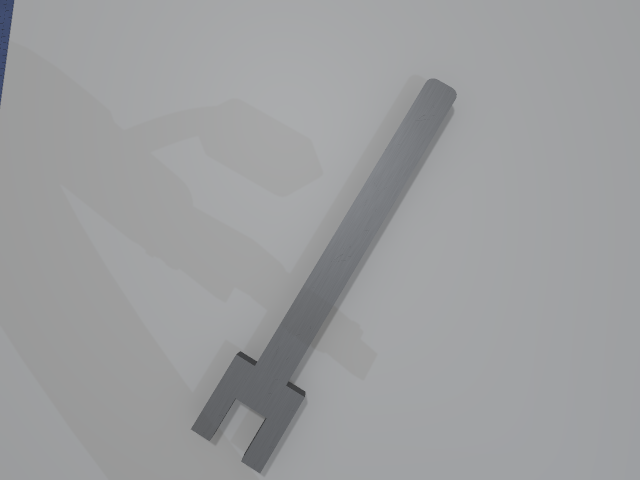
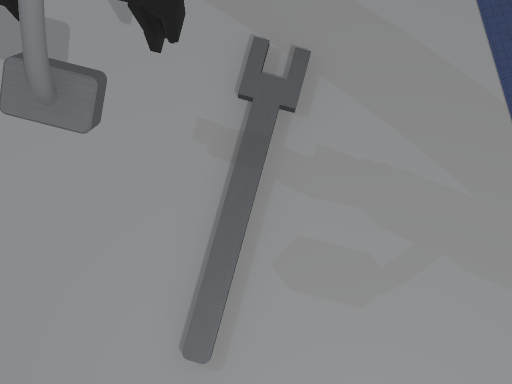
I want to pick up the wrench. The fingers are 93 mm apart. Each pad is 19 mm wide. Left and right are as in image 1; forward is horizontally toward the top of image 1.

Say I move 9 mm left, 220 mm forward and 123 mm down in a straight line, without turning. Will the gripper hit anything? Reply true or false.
false
